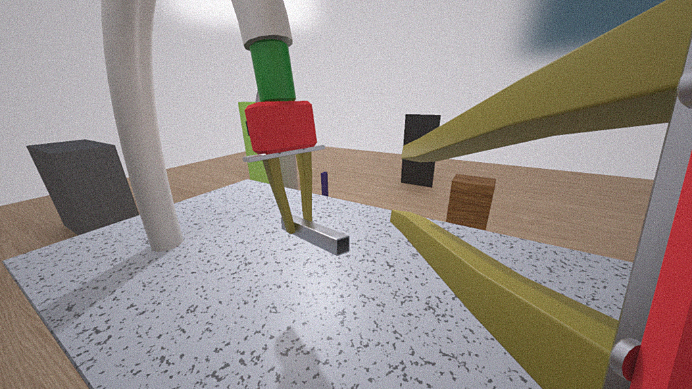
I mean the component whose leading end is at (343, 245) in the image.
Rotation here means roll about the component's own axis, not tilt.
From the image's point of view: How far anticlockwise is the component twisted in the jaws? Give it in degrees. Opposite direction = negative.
-8
